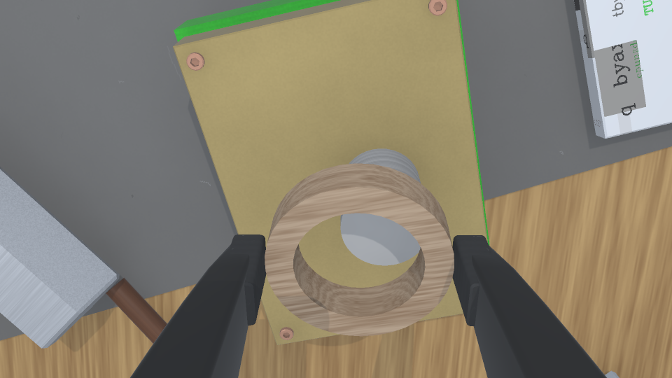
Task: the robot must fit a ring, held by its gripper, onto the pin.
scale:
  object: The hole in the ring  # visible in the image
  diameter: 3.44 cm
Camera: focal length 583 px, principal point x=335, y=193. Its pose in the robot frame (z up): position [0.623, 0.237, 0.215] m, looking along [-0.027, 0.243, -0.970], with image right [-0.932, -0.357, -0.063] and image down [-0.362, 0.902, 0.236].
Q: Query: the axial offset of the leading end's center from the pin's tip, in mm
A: 4.7 mm

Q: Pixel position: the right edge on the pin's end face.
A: x=431, y=224

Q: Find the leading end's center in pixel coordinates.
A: x=359, y=240

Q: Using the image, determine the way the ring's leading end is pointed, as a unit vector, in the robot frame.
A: [0.12, -0.28, -0.95]

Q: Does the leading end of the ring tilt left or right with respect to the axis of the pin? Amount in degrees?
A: right, 2°

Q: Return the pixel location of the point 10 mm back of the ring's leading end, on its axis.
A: x=358, y=263

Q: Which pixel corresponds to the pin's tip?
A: x=385, y=227

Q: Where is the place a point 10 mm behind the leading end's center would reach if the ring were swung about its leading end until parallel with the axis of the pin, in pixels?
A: x=360, y=260

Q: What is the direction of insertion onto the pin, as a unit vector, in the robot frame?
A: [0.12, -0.19, -0.97]

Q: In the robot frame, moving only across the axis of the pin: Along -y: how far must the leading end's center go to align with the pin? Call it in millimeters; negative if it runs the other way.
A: 4.0

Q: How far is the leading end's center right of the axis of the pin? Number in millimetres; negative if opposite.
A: -7.7

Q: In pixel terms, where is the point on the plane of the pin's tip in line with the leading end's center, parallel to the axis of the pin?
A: x=358, y=232

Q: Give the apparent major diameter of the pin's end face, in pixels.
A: 90 px

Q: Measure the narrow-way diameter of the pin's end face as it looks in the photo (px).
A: 78 px

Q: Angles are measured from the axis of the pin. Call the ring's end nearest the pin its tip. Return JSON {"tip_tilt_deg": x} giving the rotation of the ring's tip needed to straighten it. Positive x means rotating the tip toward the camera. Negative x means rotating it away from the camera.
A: {"tip_tilt_deg": -5}

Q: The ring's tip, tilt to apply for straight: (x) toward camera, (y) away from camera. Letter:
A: y

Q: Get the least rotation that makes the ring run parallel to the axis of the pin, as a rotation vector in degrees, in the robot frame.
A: [6, 0, 1]

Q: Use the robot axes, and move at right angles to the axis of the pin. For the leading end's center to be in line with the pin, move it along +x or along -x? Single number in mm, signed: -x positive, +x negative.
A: 6.6

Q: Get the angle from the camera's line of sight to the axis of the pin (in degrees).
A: 30°
